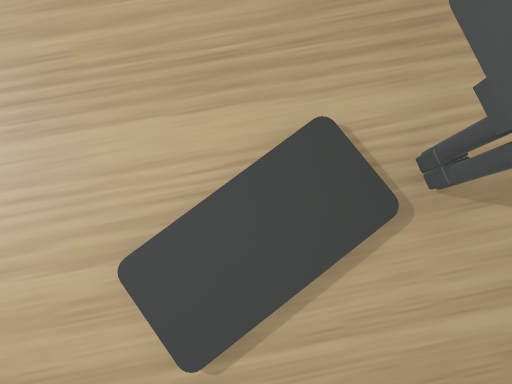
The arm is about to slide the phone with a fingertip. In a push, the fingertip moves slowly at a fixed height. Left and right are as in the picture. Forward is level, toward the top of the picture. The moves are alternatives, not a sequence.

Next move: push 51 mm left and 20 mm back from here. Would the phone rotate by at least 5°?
No

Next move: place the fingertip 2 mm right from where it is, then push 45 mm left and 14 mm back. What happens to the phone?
It slides along with almost no turn.

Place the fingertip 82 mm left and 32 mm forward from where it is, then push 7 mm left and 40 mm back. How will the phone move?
It slides, and turns clockwise by about 15° (seen from above).

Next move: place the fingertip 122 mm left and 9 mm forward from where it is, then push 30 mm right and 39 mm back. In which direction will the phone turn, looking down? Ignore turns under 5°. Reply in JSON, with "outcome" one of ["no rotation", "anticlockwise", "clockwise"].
{"outcome": "clockwise"}

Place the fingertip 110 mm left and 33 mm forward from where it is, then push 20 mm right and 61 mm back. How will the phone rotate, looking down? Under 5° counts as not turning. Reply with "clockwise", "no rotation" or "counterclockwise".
clockwise

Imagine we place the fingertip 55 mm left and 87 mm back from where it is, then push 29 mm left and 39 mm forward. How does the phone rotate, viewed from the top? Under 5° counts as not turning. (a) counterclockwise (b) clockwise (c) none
c

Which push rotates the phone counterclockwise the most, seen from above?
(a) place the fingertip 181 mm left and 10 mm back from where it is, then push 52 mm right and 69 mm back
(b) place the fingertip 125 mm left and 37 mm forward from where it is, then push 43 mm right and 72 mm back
(a)

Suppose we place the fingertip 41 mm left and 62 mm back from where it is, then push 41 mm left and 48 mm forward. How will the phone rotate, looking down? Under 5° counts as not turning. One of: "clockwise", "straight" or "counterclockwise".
counterclockwise

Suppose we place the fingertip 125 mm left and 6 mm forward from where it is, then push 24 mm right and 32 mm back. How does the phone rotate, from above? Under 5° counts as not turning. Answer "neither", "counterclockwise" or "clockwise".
neither

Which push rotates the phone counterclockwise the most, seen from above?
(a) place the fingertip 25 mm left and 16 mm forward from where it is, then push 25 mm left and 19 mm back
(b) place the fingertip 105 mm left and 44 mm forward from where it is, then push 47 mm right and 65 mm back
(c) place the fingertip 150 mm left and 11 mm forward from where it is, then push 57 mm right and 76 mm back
(c)

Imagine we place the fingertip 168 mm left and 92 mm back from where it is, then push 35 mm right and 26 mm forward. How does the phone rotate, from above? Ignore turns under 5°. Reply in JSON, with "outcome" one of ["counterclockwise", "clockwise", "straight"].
{"outcome": "straight"}

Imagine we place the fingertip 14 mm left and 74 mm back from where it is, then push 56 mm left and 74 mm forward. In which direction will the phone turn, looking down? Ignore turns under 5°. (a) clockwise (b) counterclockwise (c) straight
b

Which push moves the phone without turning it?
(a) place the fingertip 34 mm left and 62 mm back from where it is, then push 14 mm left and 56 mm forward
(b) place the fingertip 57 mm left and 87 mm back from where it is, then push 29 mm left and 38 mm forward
(b)
